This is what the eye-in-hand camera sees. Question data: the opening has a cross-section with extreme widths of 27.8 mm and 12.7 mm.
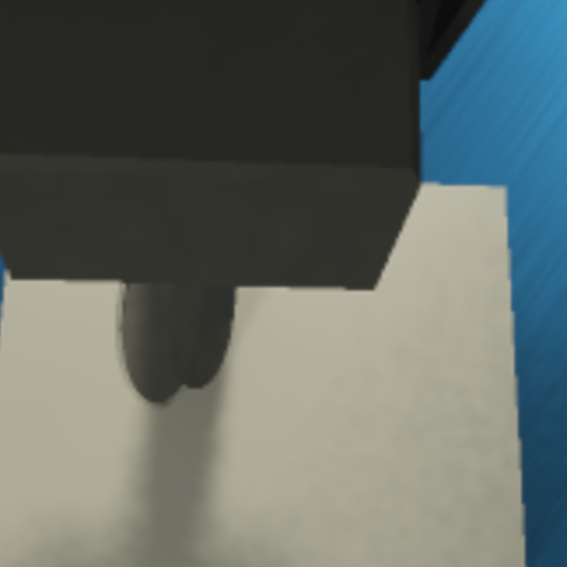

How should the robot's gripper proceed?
Shift the held peg 6.0 mm left and 1.0 mm down in the image. Then slide it straight in.
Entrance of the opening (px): (161, 314)
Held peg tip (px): (198, 305)
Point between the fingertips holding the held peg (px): (203, 54)
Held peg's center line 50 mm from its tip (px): (200, 205)
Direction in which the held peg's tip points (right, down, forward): [-0.07, 0.44, 0.90]
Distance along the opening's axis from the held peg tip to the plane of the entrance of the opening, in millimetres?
Unclear from nearly end-on: about 0 to 15 mm. A look from the side would settle it.
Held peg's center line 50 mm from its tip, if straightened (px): (200, 205)
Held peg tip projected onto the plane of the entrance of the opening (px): (198, 308)
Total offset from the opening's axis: 6.1 mm
